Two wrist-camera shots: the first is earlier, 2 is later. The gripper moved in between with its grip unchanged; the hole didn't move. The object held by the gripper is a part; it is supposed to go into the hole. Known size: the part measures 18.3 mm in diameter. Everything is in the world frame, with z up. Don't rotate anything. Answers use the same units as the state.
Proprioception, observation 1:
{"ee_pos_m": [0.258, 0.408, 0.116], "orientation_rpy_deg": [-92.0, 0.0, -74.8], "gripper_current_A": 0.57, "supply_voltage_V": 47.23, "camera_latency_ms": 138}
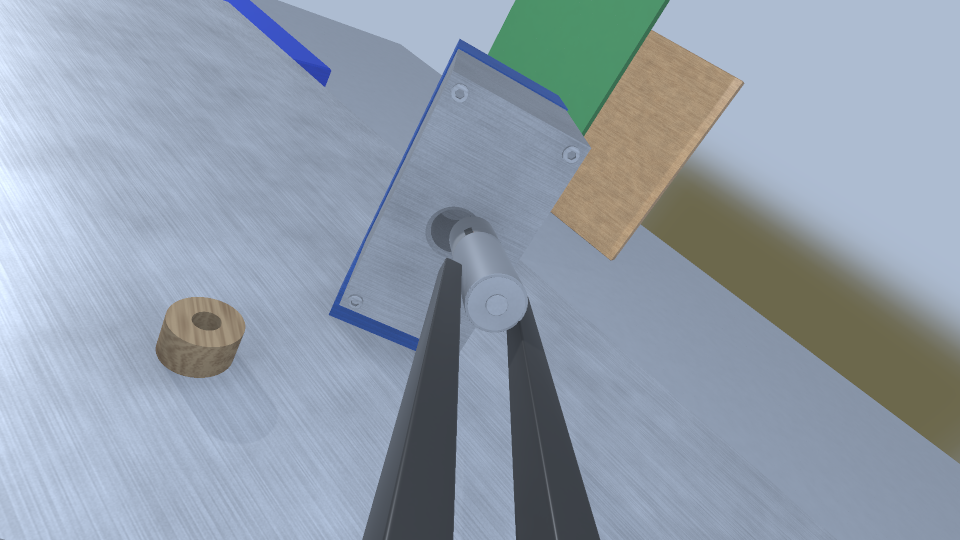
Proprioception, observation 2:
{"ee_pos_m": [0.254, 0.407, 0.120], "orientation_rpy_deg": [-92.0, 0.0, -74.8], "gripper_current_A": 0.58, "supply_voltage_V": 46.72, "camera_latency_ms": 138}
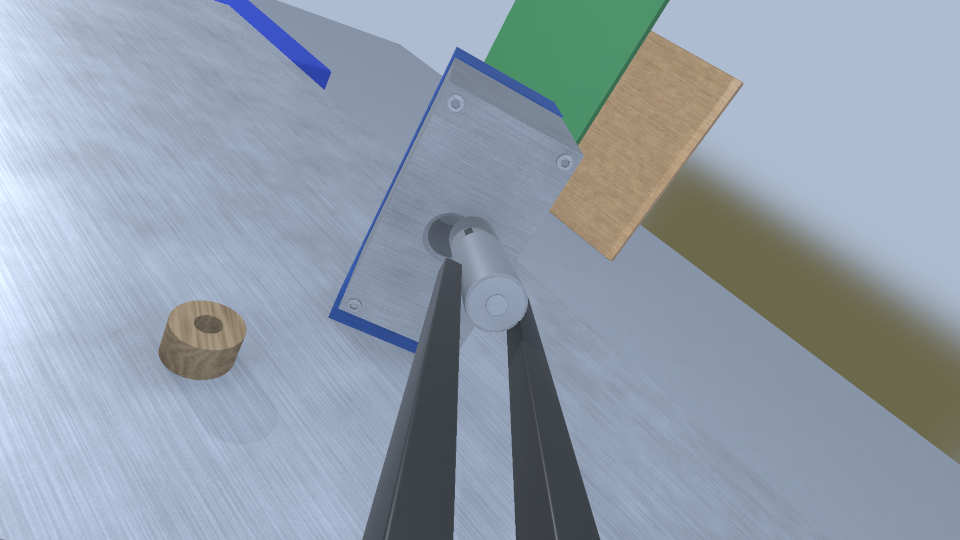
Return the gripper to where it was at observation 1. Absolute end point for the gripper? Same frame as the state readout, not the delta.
[0.258, 0.408, 0.116]
